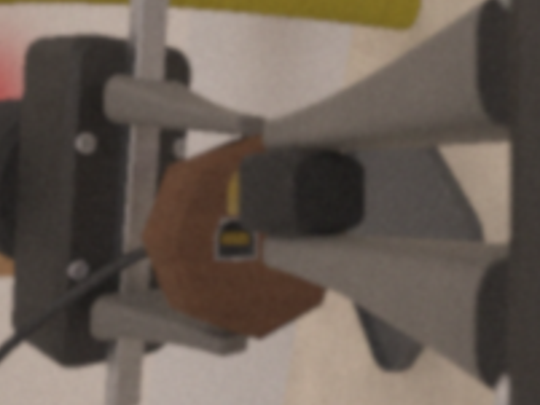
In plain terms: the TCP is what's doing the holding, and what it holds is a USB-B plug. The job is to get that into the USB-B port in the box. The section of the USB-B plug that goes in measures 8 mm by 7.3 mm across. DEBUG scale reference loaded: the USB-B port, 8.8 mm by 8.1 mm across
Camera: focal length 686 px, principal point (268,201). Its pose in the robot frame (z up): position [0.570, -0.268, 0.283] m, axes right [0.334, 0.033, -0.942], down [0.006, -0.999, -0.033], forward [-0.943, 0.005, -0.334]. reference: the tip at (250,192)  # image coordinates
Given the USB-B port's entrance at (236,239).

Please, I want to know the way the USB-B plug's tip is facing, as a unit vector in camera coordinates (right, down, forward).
[-0.37, -0.01, 0.93]

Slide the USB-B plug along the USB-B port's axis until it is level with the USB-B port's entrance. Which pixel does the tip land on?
(191,192)

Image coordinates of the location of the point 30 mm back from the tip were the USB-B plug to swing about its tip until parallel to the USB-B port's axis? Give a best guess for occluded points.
(348,192)

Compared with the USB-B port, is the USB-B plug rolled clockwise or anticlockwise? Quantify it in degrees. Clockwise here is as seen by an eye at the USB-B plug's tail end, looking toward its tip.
0°

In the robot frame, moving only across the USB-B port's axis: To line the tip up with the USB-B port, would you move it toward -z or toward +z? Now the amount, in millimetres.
-z, 10.5 mm

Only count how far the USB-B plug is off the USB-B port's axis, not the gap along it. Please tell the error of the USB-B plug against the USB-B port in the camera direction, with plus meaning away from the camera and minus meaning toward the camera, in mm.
-11.1 mm

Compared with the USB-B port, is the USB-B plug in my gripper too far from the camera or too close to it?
It's too close to the camera.

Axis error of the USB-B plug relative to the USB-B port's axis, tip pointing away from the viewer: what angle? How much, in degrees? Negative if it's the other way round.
+5

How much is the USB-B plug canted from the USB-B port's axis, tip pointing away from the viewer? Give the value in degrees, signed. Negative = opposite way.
+5

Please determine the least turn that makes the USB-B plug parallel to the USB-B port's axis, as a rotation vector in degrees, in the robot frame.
[0, 5, 0]

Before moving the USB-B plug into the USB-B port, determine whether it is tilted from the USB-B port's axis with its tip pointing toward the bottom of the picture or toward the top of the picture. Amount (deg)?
up, 1°

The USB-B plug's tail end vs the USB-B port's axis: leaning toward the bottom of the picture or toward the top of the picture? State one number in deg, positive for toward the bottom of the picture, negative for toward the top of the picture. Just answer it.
+1

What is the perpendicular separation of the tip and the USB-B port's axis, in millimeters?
14.3 mm
